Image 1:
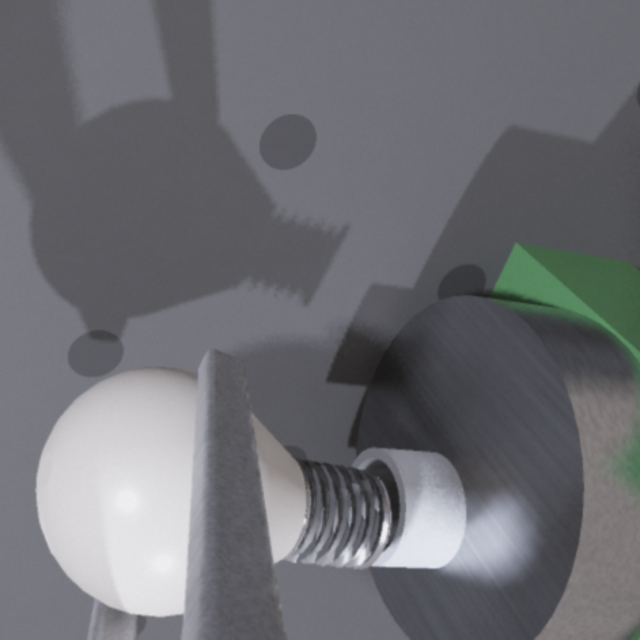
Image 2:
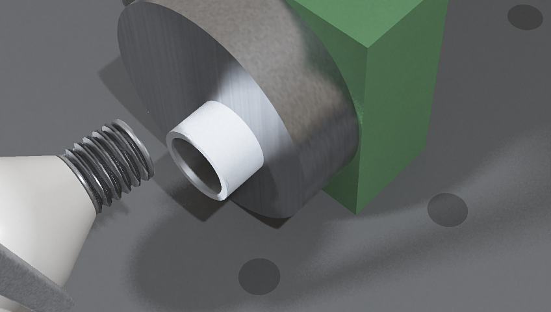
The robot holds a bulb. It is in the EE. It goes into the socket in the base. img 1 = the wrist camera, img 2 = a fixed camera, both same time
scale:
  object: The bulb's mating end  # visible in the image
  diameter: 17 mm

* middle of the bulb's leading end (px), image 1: (362, 519)
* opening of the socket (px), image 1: (373, 505)
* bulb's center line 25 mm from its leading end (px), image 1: (235, 499)
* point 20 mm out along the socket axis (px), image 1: (277, 500)
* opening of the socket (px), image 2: (196, 166)
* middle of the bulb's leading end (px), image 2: (134, 146)
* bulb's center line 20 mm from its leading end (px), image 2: (63, 193)
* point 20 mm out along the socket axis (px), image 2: (136, 217)
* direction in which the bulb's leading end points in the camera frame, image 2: [0.76, -0.54, 0.36]
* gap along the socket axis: 11.3 mm
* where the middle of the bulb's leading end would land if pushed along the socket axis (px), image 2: (169, 118)
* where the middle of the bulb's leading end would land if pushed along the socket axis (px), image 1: (418, 522)
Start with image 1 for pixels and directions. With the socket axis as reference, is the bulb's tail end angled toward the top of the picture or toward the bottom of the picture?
up
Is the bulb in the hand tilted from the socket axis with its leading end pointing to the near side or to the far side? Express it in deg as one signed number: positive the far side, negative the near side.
4
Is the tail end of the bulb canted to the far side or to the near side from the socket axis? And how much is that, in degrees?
4 degrees to the near side
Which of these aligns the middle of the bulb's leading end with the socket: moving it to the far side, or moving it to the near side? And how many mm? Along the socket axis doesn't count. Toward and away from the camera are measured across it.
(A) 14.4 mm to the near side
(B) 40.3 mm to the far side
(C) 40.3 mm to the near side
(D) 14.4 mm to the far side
D
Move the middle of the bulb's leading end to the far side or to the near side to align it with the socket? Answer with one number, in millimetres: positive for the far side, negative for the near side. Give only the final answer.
14.4
